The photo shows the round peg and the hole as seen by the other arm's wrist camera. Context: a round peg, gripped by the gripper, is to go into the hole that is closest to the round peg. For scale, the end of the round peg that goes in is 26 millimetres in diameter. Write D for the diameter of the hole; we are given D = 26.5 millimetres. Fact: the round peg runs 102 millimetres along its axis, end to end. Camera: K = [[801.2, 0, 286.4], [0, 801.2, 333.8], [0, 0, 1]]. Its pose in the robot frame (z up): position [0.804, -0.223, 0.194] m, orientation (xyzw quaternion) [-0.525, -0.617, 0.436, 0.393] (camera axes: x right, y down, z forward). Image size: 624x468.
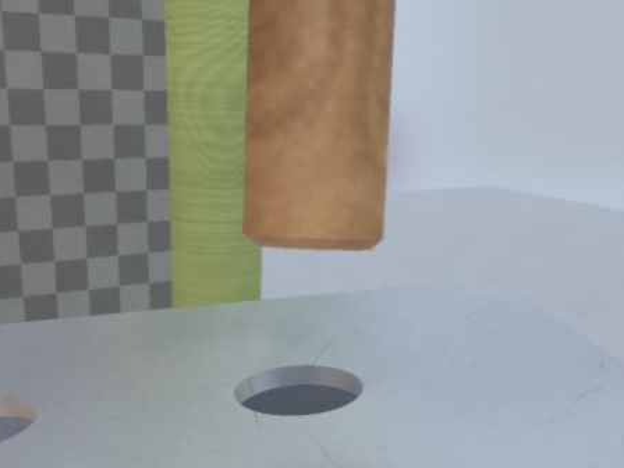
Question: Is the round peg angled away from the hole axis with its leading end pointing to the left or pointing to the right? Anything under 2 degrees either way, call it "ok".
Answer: left
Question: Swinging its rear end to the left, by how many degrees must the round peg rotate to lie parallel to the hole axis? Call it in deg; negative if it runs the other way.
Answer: 5.4
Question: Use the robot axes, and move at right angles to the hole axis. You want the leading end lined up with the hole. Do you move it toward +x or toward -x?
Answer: -x
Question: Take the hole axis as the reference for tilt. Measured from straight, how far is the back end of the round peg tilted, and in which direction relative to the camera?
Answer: 10.5°, away from the camera
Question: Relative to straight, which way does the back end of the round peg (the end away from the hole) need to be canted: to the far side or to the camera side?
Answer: Camera side
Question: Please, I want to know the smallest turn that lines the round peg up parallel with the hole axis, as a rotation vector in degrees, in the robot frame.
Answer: [4, 11, 1]
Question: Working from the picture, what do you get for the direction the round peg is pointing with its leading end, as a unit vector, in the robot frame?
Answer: [0.17, 0.02, -0.99]
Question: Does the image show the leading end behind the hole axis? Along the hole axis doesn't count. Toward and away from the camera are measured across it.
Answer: no
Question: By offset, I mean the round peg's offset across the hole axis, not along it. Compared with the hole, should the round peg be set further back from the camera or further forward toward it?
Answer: Further back
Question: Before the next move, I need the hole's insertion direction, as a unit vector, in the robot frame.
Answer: [-0.02, 0.09, -1.00]
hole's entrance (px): x=298, y=388
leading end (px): x=312, y=247
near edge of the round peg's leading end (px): x=314, y=249
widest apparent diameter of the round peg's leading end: 119 px
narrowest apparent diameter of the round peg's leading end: 5 px
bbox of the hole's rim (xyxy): [234, 365, 363, 415]
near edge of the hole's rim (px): x=299, y=415
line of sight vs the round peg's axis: 87.9 degrees
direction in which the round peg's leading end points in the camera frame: [-0.03, 0.99, 0.15]
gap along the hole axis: 30.7 mm
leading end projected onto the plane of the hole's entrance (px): x=320, y=400
